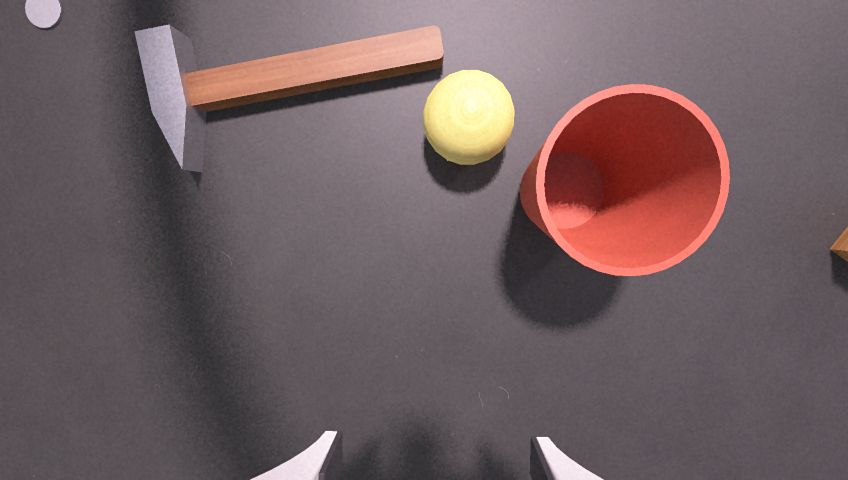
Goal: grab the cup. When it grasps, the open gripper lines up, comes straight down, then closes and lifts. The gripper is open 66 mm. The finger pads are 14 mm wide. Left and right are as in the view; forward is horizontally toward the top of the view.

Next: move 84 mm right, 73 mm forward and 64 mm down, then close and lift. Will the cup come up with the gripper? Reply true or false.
false

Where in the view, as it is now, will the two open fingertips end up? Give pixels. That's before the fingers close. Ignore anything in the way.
[541, 232] and [679, 234]

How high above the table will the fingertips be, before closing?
77 mm

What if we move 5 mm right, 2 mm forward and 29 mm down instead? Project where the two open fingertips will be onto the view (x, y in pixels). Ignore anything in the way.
[370, 404] and [527, 408]

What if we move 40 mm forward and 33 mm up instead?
[312, 377] and [560, 382]

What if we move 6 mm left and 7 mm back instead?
[326, 467] and [512, 473]

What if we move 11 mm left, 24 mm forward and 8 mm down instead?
[318, 375] and [497, 379]
